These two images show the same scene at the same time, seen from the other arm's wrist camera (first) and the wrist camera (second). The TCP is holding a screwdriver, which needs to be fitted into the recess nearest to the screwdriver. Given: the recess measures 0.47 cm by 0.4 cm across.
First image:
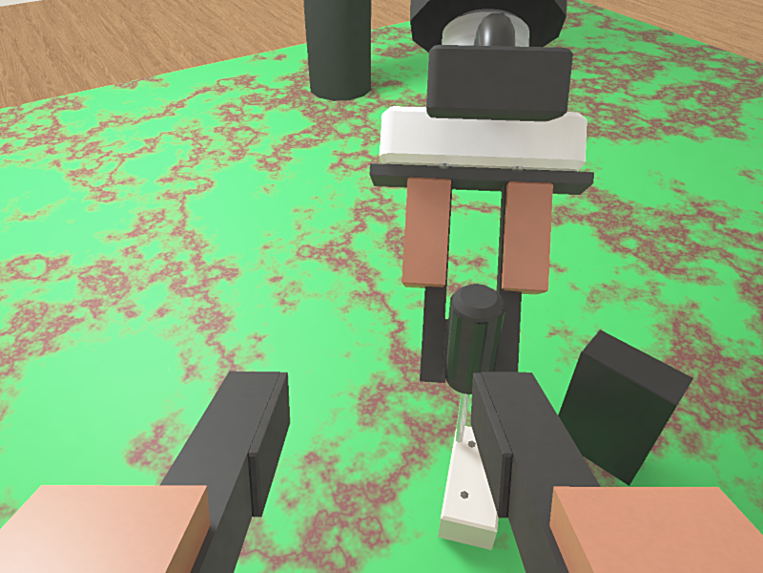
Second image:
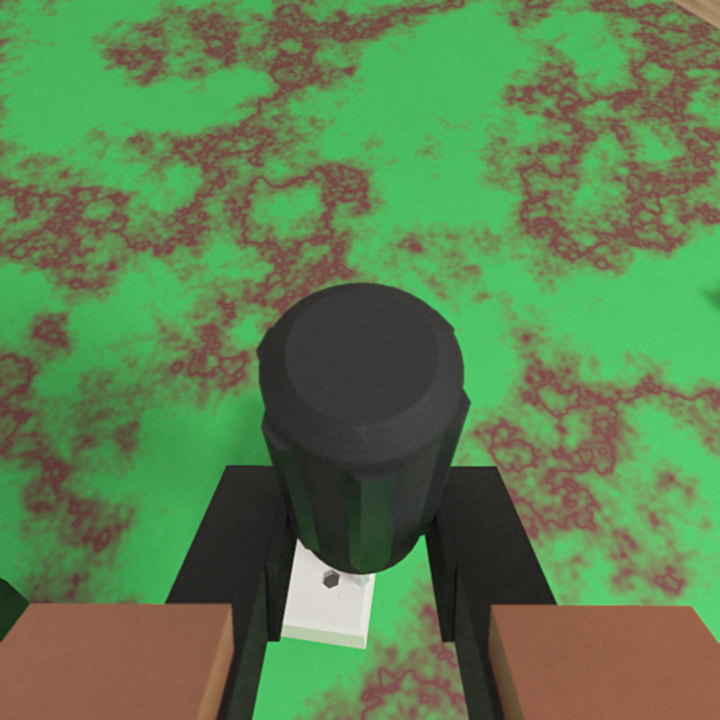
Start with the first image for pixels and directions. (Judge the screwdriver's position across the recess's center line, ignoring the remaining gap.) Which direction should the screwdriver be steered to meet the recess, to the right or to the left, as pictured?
It should be steered to the right.
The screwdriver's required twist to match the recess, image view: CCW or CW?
CW
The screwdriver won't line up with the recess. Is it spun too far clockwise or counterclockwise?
It's spun 8° too far counterclockwise.
